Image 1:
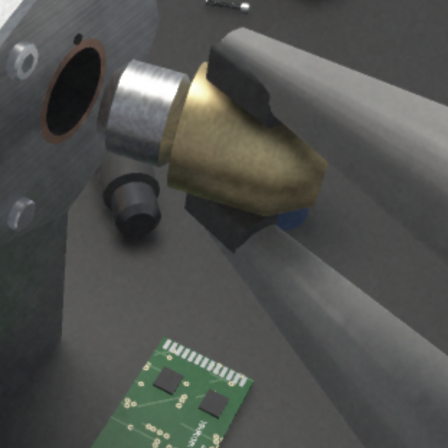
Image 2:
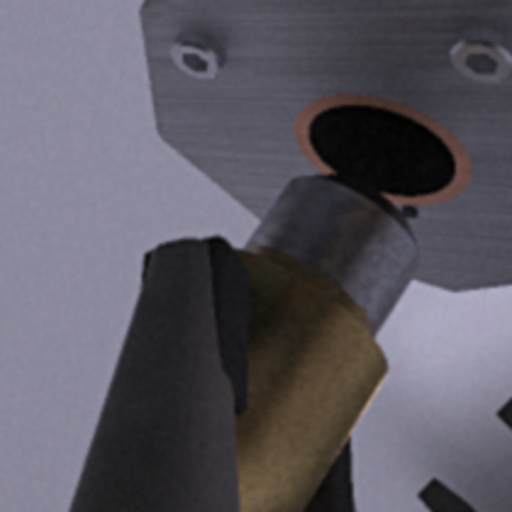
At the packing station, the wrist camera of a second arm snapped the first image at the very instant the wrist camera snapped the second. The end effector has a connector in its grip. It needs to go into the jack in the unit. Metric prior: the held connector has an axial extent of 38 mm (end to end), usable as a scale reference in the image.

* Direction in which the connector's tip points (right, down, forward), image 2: [0.57, -0.74, 0.36]
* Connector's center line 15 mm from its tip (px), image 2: (288,321)
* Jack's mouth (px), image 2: (380,152)
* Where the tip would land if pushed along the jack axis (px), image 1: (75,87)
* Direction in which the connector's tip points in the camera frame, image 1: [-0.95, -0.28, 0.16]
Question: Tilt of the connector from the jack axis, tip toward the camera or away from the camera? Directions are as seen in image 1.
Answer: Toward
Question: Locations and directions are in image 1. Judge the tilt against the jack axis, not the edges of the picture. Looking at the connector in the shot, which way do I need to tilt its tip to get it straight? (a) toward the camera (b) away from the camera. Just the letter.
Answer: b
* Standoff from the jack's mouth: 7 mm
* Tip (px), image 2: (364,208)
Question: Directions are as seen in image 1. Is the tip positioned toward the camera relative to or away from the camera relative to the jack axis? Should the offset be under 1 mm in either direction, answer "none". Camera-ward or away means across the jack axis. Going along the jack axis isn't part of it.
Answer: none
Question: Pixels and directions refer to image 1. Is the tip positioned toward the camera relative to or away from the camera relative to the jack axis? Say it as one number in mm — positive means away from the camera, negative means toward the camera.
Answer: -1
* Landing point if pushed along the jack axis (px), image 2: (382,157)
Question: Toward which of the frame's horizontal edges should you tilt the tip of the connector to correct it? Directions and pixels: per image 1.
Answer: Toward the top edge
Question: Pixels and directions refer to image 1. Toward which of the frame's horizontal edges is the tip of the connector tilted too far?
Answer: Toward the bottom edge
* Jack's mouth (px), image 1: (74,91)
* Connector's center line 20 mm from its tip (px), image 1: (221,135)
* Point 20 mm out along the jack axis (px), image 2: (324,311)
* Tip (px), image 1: (108,102)
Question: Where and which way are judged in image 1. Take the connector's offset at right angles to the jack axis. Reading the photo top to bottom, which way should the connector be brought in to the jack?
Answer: Toward the bottom
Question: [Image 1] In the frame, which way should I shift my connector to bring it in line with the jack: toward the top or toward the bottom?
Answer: bottom
